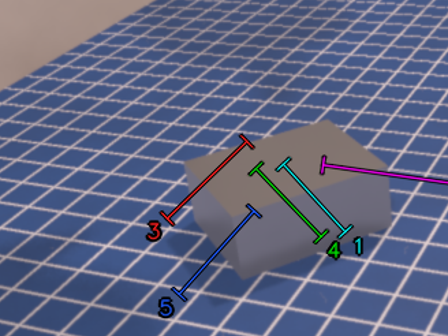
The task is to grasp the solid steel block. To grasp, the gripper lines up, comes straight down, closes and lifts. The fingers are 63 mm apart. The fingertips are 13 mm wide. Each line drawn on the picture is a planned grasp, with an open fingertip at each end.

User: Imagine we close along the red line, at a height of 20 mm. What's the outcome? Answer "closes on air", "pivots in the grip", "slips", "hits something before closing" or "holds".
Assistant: slips
